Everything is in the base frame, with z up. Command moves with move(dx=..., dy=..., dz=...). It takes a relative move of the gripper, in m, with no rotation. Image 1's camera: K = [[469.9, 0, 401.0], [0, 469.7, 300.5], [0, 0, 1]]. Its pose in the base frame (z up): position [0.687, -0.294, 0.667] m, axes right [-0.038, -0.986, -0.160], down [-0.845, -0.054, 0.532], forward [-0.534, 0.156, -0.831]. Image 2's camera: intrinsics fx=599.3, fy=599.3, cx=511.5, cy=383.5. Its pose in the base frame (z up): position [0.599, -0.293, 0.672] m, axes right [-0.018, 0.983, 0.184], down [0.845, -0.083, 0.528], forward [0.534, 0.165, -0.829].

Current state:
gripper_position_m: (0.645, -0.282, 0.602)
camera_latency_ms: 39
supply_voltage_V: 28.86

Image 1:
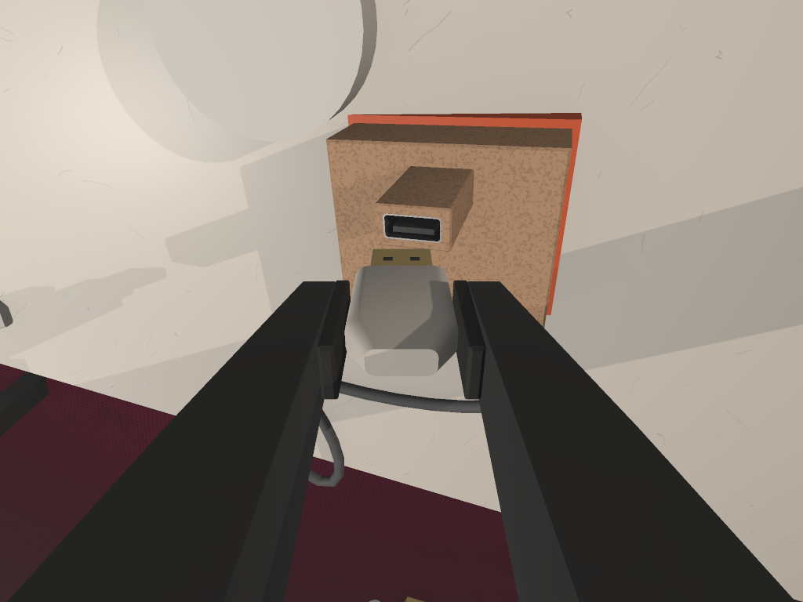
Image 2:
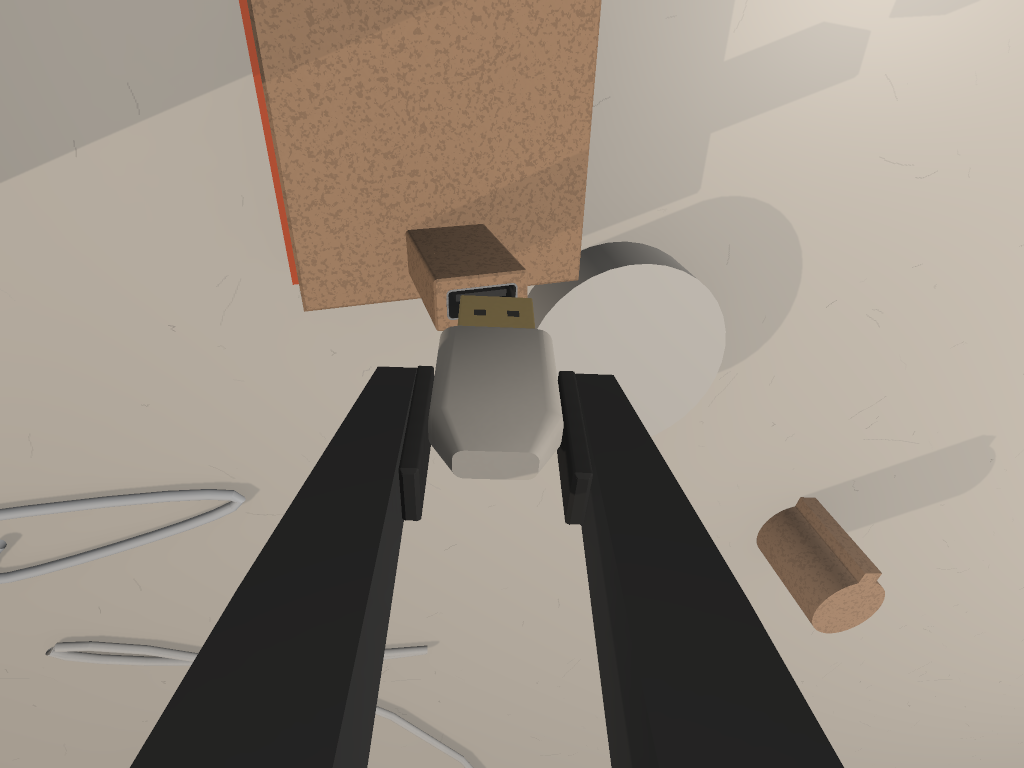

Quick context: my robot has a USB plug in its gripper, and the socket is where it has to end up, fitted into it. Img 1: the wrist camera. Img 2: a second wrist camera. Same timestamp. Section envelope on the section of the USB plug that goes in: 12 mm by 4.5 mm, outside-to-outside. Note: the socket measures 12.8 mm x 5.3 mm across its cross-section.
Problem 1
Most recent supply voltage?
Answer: 28.86 V
